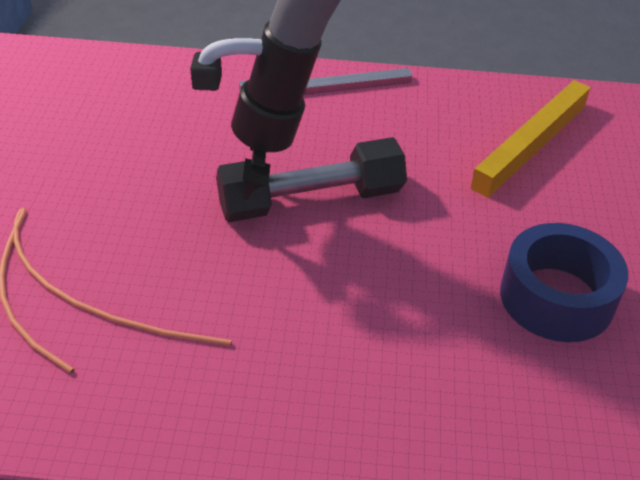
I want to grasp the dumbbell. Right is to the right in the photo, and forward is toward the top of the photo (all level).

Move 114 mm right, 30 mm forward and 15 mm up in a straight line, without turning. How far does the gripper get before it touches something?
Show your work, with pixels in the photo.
Path of the gripper's tip: (249, 173) to (360, 146)
Height above the table: 40 mm to 54 mm
Nothing is in the way.
Answer: All the way
